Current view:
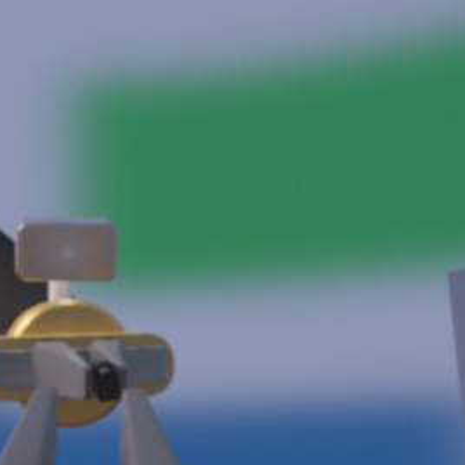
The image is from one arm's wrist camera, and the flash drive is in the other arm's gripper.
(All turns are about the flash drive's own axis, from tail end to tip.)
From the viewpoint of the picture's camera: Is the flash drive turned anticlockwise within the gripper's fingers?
Yes
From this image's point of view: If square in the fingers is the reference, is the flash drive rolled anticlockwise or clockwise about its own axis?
Anticlockwise
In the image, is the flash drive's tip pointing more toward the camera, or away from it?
Toward
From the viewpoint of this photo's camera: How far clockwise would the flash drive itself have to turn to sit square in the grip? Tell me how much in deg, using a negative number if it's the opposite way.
12
